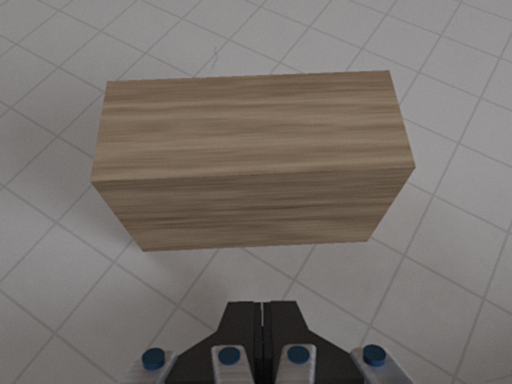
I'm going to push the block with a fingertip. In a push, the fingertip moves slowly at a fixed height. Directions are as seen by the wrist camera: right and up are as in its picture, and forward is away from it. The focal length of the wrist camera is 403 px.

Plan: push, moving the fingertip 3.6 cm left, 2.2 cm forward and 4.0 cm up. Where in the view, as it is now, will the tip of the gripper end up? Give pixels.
(144, 183)

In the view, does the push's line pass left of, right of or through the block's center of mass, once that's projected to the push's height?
Left of it

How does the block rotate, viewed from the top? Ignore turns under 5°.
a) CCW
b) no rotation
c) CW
c
